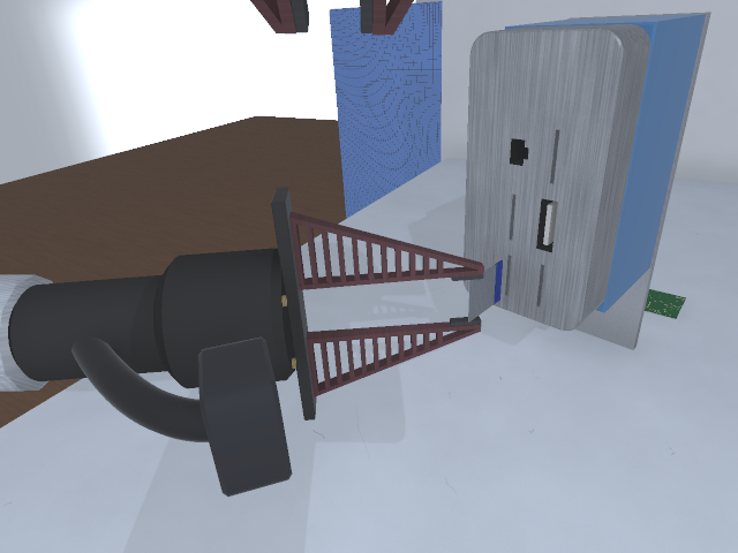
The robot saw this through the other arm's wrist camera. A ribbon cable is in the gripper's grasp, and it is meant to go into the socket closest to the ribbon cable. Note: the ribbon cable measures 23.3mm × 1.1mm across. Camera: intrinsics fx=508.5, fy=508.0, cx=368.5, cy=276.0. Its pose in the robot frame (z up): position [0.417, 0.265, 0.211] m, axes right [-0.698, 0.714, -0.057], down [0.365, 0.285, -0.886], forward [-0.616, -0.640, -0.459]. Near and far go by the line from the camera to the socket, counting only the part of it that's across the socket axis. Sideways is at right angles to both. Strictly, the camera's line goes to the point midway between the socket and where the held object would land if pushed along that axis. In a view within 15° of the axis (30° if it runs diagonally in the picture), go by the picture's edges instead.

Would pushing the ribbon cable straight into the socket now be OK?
Yes. It's lined up and straight, so slide it straight in.
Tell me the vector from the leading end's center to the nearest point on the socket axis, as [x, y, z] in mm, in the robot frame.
[0.0, 0.2, 0.0]
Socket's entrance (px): (507, 275)
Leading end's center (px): (504, 277)
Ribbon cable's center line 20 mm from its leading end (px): (483, 292)
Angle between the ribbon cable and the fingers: 42.4 degrees
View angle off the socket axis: 38.9 degrees
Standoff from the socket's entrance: 3 mm
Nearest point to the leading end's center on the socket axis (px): (505, 277)
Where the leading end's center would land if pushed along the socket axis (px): (507, 275)
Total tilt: 0.1 degrees
